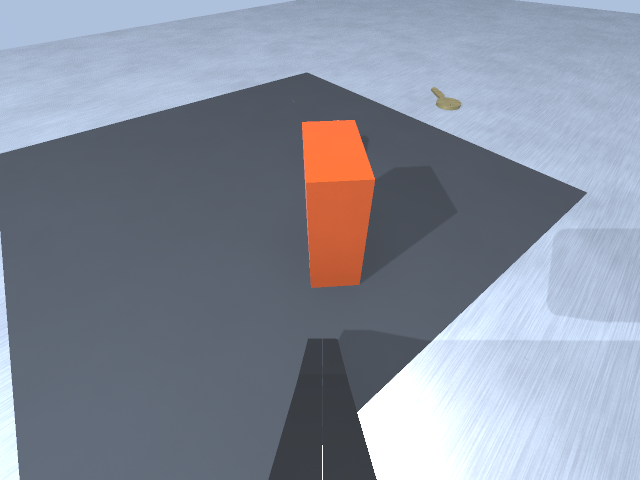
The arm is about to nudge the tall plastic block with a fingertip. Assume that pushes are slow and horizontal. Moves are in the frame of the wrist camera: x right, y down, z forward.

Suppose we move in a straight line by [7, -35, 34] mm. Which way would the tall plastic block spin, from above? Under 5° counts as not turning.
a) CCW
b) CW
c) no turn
c

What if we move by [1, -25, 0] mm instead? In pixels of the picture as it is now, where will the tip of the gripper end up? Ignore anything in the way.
[324, 300]

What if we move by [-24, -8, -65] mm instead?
[216, 438]

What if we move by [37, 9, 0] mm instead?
[406, 378]
